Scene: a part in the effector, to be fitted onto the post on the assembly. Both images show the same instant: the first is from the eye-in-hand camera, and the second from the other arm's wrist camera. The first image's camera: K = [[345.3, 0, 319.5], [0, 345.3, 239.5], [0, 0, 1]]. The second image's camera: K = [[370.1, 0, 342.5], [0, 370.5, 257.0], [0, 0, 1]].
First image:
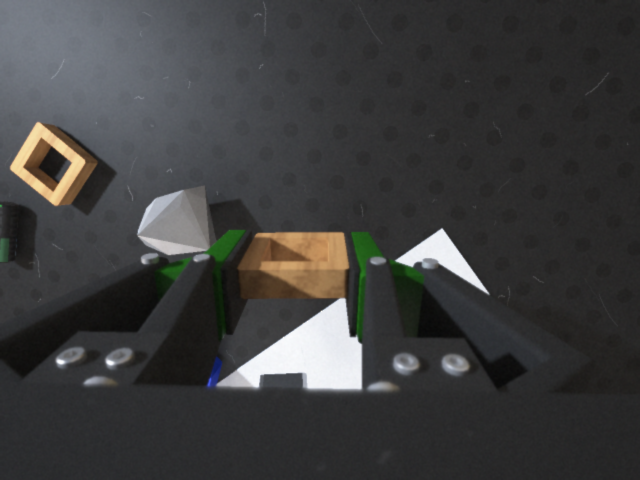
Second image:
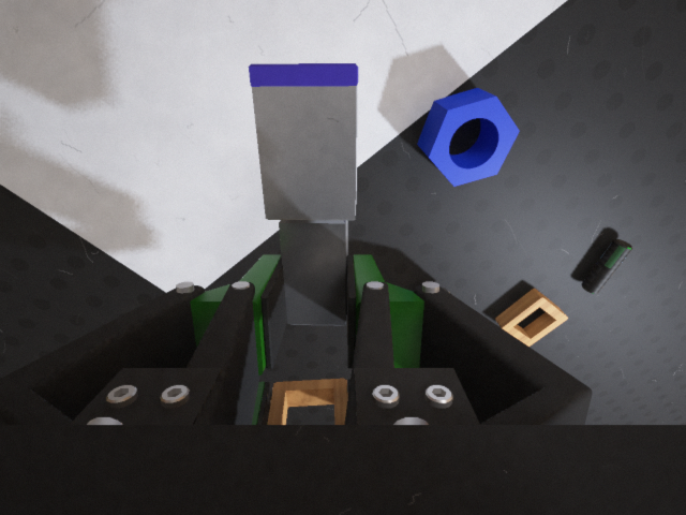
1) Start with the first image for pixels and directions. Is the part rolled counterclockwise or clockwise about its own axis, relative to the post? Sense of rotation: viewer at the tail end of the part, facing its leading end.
clockwise
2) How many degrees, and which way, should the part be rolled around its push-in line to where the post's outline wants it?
5.2° counterclockwise.
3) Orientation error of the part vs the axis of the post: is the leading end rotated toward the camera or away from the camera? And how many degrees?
1.0° away
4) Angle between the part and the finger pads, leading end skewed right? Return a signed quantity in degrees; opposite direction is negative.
+1.4
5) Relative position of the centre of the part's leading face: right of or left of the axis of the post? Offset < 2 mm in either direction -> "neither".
right
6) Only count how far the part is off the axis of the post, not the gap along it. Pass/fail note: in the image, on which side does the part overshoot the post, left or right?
Right
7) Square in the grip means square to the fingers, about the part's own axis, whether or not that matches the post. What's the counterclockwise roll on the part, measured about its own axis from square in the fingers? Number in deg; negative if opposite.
0.0
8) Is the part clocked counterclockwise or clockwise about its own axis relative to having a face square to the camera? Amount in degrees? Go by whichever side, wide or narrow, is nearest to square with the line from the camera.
5.1° clockwise
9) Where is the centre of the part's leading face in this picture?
(297, 274)
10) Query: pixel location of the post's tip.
(282, 387)
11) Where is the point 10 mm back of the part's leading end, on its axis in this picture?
(296, 250)
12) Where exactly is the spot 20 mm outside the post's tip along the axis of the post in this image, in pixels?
(281, 348)
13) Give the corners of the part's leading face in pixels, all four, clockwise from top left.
(258, 256), (343, 255), (348, 298), (239, 299)
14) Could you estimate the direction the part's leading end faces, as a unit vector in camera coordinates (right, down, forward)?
[0.01, 0.94, 0.35]
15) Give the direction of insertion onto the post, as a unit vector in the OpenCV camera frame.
[-0.01, 0.94, 0.33]
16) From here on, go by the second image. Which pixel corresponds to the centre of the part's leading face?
(308, 408)
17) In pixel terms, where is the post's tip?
(319, 312)
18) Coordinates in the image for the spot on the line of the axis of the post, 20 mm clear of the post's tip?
(321, 351)
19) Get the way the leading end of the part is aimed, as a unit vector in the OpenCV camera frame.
[-0.03, -0.90, -0.43]
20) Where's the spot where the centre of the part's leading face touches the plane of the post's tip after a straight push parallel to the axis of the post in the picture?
(302, 312)
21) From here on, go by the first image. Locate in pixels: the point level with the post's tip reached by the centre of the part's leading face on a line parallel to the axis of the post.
(298, 387)
